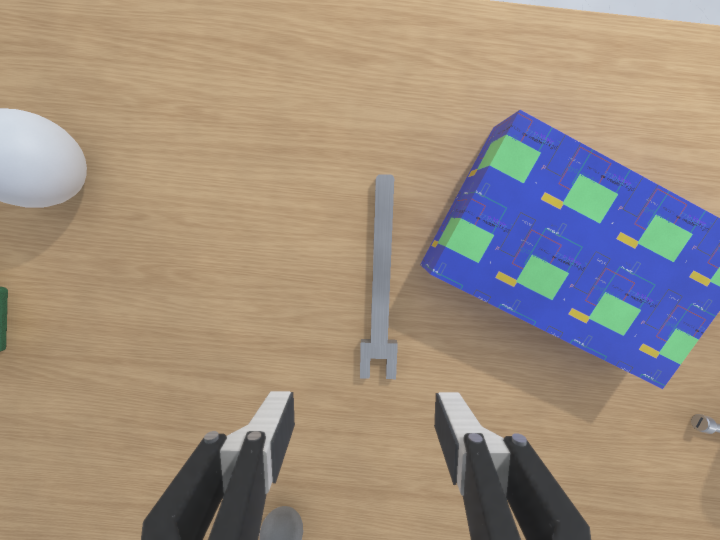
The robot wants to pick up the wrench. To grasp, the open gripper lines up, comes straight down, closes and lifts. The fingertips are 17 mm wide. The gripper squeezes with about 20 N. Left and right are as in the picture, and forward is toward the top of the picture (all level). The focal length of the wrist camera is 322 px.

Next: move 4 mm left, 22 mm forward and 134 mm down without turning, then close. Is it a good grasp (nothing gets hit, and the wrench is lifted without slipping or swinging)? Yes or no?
Yes

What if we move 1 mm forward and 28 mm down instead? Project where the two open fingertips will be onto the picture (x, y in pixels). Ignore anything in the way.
(305, 375) and (423, 376)

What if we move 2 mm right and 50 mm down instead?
(315, 359) and (420, 360)

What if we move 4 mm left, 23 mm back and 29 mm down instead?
(299, 414) and (413, 415)

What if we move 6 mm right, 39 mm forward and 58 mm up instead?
(262, 408) and (513, 410)

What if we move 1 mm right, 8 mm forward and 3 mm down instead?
(297, 389) and (436, 389)

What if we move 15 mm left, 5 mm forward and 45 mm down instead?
(285, 355) and (393, 355)

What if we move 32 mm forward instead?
(291, 343) and (437, 343)

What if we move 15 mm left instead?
(261, 408) and (401, 409)
